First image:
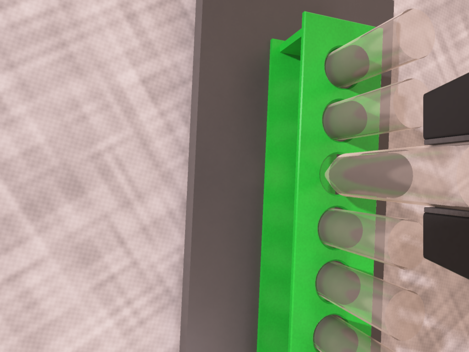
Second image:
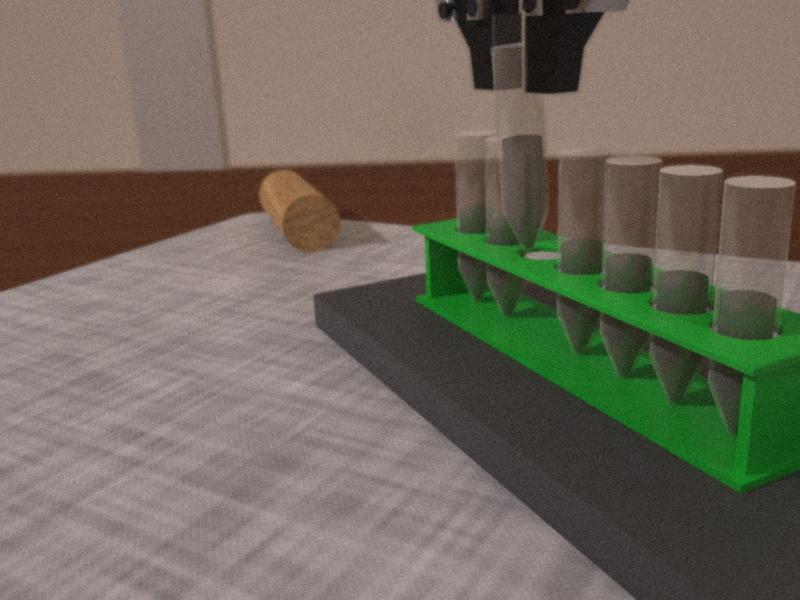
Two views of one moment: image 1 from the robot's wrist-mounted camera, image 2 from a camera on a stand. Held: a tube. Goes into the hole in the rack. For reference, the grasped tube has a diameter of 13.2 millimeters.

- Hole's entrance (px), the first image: (338, 174)
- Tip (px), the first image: (329, 174)
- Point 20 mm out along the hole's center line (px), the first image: (379, 173)
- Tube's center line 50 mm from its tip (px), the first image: (451, 175)
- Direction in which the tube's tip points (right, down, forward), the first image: [-0.24, -0.01, 0.97]
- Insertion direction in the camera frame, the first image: [-0.32, 0.00, 0.95]
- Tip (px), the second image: (528, 248)
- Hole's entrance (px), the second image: (542, 252)
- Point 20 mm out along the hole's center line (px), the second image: (542, 185)
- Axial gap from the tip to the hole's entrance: 2.0 mm
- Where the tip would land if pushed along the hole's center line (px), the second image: (528, 255)
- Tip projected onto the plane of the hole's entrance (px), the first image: (325, 174)
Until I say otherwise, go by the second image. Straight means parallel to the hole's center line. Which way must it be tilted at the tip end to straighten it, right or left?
left
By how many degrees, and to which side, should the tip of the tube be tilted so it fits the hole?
3° to the left
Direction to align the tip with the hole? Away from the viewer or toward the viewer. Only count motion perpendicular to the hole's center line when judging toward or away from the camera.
Away
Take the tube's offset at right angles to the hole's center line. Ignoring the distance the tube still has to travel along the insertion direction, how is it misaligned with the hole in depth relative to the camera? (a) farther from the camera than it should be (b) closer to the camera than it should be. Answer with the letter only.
b
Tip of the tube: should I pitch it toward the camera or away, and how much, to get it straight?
Toward, 3°
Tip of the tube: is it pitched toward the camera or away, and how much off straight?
Away, 3°
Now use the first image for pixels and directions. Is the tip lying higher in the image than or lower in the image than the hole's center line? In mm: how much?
Lower, 0.1 mm
